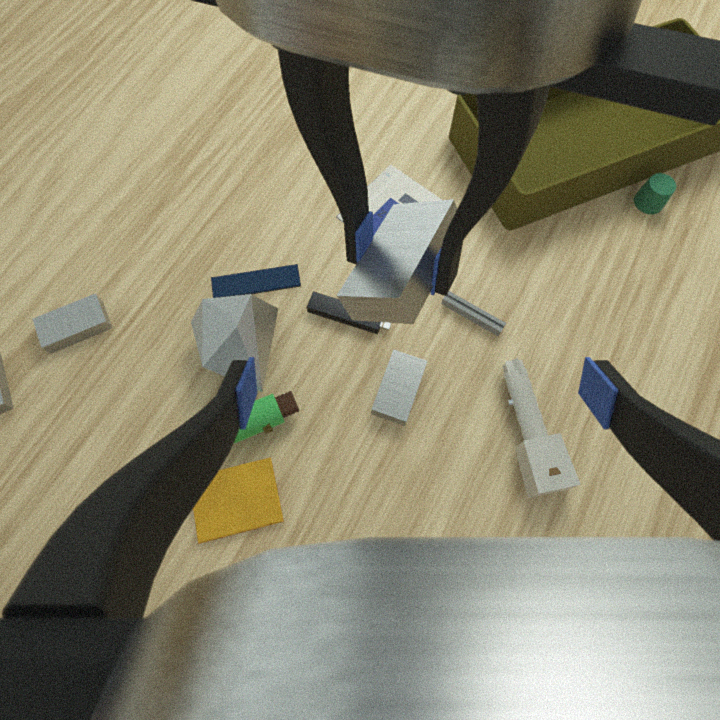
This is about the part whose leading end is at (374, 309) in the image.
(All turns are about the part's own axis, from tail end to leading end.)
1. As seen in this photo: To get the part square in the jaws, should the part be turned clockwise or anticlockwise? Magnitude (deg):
clockwise, 26.1 degrees

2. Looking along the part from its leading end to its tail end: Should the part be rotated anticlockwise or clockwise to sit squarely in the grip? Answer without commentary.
clockwise

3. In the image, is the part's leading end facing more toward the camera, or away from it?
toward

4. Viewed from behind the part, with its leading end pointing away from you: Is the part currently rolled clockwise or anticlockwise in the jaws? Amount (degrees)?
clockwise, 26.1 degrees
